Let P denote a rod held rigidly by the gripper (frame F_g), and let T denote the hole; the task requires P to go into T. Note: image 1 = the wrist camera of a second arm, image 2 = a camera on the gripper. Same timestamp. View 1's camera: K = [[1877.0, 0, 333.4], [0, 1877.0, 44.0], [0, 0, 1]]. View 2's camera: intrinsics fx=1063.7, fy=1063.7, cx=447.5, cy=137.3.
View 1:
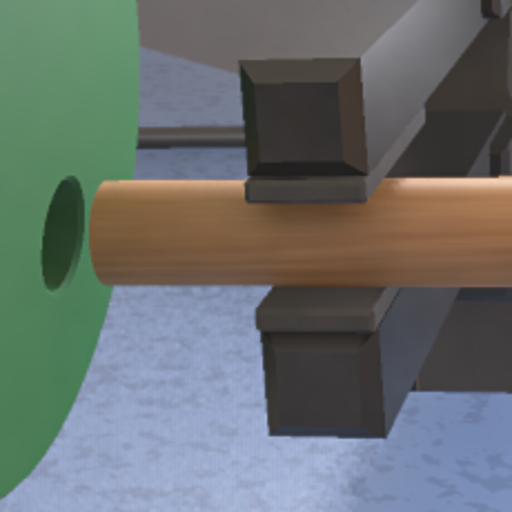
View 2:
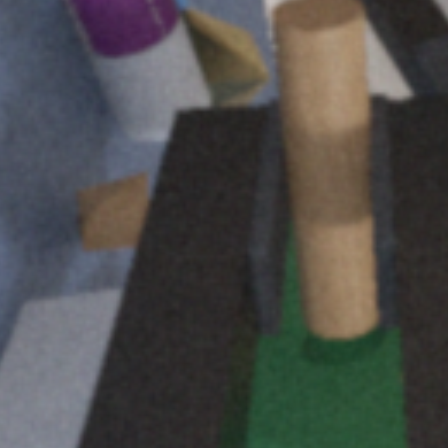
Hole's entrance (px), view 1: (63, 236)
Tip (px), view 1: (107, 233)
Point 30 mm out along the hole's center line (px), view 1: (368, 272)
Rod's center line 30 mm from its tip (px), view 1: (414, 232)
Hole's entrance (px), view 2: (343, 333)
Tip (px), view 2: (341, 311)
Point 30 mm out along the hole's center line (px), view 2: (295, 139)
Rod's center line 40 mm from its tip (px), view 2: (318, 25)
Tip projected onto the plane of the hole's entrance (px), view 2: (347, 336)
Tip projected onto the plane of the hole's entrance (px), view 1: (66, 228)

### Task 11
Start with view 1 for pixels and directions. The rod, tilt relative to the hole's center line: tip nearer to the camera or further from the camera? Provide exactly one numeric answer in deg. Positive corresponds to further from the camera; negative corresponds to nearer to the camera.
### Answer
2

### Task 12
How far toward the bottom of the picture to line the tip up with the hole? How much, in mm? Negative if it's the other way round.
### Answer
0.8

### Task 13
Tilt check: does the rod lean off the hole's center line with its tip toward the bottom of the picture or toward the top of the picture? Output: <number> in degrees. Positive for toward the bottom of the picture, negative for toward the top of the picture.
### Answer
6

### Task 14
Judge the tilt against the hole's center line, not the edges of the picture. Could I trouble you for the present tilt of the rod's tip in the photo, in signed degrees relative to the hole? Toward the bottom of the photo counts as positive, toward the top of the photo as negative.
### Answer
+6°

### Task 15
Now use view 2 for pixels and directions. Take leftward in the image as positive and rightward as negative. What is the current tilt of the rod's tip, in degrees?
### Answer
7°

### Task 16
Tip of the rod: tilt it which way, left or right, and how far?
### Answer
7° to the right

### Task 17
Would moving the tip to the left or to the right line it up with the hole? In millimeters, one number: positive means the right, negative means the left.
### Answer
-0.5
